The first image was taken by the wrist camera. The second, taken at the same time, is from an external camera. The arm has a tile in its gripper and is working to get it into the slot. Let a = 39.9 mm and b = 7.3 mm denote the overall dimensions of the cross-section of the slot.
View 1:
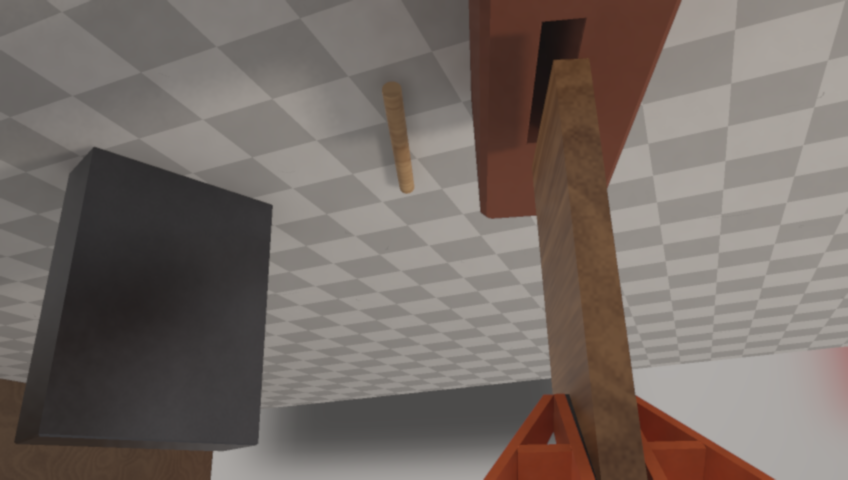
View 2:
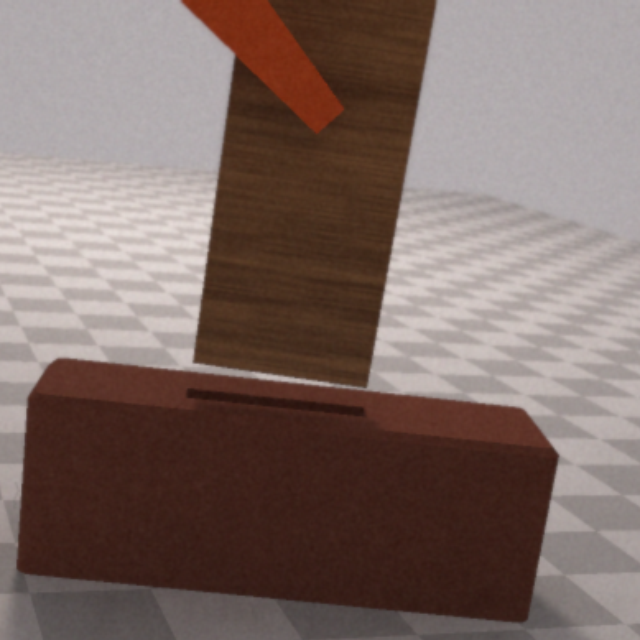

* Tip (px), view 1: x=556, y=119
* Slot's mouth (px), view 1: x=551, y=90
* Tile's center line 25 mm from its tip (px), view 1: x=569, y=238
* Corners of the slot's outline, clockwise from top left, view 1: x=541, y=22, x=585, y=18, x=559, y=141, x=526, y=144
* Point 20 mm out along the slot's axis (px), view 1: x=564, y=178
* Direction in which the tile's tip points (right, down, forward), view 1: [-0.02, -0.93, 0.36]
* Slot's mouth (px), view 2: x=276, y=402
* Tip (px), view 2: x=279, y=372
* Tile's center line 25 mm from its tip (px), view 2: x=297, y=261
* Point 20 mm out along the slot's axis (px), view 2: x=287, y=314
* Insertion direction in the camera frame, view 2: [-0.12, 0.96, 0.27]
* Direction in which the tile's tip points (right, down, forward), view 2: [-0.15, 0.95, 0.29]
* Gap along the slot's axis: 7 mm
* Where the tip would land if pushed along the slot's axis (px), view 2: x=276, y=402
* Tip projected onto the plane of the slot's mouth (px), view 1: x=552, y=90
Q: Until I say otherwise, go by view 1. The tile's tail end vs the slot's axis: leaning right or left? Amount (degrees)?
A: Left, 1°
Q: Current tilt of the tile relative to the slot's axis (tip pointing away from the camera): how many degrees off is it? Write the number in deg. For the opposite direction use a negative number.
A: -2
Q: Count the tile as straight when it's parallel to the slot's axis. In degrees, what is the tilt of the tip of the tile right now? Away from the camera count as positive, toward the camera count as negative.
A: -2°
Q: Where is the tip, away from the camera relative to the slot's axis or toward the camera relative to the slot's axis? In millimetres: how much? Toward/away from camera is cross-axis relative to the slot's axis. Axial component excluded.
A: 0 mm
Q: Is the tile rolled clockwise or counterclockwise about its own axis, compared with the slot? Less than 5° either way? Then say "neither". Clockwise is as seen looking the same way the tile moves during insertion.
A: neither
